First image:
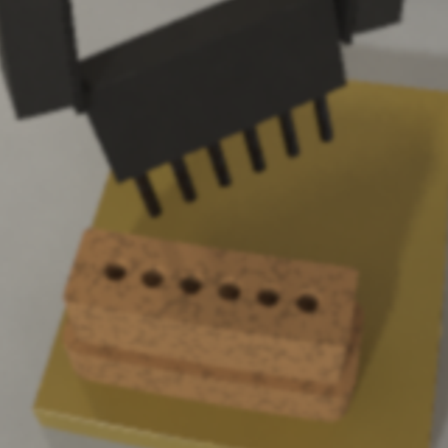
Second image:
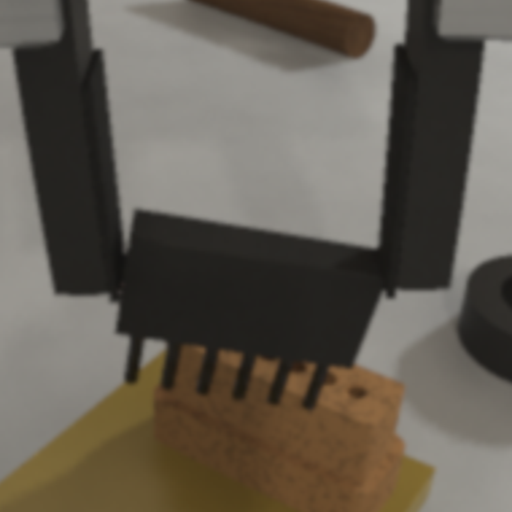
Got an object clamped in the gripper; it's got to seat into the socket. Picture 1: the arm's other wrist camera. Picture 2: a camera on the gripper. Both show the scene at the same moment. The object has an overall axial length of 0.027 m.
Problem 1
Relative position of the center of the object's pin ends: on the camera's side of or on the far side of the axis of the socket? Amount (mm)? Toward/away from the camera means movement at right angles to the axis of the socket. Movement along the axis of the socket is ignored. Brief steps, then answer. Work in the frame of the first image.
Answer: The first image: bottom at [242, 174], socket at [210, 286]
The second image: bottom at [220, 392], socket at [283, 360]
Let g be the gap along the axis, d the offset away from the first image's camera, and s the offset to the right in the first image
s ≈ 4.8 mm
In the first image it looks 14.7 mm out along the axis: 0.48 g + 0.88 d - 0.04 s = 14.7
In the second image it looks -5.5 mm out along the axis: 0.79 g - 0.59 d + 0.14 s = -5.5
Solving: g = 3.4 mm, d = 15.1 mm
=> 15.1 mm to the far side
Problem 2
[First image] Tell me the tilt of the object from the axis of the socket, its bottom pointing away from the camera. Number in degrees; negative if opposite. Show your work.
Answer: Bottom at [242, 174]
20 mm back along its center line: [211, 71]
If it were straight, that would be at [240, 77]
The difference has a component of 9.6 px away from the camera
At about 6.28 px/mm, that's 9.6 / 6.28 = 1.5 mm
Its tail end leans asin(1.5 / 20) = 4° that way, so its bottom points towards the camera
=> -4
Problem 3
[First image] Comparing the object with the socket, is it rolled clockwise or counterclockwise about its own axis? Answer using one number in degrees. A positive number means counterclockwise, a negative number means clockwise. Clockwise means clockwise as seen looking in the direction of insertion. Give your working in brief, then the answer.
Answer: Across its bottom, its midline runs from [150, 214] to [331, 135]
Matched to the socket, that would run from [149, 171] to [340, 177]
So it's rolled about 33° counterclockwise
=> 33
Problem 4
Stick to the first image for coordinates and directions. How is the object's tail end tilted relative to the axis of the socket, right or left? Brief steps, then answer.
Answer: Bottom at [242, 174]
20 mm back along its center line: [211, 71]
If it were straight, that would be at [240, 77]
The difference has a component of 28.9 px left
At about 8.37 px/mm, that's 28.9 / 8.37 = 3.5 mm
Its tail end leans asin(3.5 / 20) = 10° that way, so its bottom points right
=> left
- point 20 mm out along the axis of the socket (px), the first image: [204, 200]
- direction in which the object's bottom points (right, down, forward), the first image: [0.22, 0.73, 0.65]
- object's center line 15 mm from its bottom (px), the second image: [241, 315]
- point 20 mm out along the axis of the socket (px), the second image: [294, 248]
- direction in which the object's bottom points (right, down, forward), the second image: [-0.19, 0.77, 0.61]
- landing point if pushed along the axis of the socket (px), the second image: [219, 411]
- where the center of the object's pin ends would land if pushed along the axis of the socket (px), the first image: [242, 189]
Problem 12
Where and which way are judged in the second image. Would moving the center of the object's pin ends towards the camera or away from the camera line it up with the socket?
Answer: away
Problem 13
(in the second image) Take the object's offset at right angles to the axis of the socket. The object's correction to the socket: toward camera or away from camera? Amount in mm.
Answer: Away from camera, 13.2 mm.
